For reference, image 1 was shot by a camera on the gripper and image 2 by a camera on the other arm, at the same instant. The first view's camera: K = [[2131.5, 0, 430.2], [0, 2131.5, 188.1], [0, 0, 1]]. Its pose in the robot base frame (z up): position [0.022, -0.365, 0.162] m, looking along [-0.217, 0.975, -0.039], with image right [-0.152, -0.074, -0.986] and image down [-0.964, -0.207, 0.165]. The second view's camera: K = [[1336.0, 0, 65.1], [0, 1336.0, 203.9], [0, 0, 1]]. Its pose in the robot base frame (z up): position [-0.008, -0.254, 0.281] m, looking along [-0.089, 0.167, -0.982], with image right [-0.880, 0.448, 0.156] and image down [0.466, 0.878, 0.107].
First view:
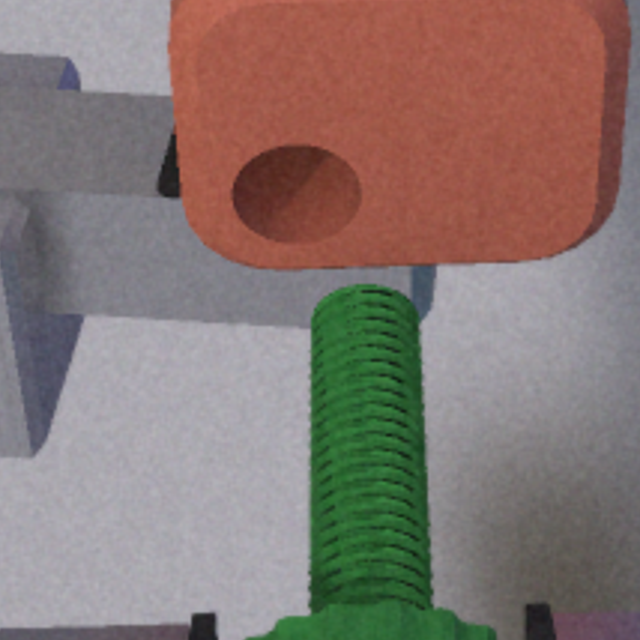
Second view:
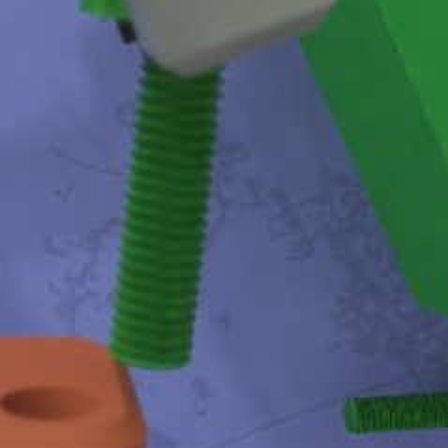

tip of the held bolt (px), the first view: (365, 318)
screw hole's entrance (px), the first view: (297, 195)
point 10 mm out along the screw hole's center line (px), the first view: (298, 291)
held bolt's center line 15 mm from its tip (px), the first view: (368, 485)
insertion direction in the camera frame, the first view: [-0.06, -0.63, 0.77]
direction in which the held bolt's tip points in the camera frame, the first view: [-0.04, -0.70, 0.72]
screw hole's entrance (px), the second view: (49, 403)
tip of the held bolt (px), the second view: (148, 357)
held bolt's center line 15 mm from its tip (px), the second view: (167, 197)
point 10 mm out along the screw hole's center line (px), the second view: (50, 293)
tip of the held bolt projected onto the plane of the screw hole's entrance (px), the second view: (148, 386)
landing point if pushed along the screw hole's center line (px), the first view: (363, 292)
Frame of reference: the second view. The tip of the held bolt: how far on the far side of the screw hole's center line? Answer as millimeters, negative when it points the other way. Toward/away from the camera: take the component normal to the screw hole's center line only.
5
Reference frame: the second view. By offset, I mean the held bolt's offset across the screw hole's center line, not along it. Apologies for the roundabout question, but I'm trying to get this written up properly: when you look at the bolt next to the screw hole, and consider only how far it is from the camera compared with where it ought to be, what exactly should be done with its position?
Move it closer to the camera
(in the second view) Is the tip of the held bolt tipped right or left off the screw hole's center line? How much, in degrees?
5° left
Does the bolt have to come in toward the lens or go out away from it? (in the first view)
in
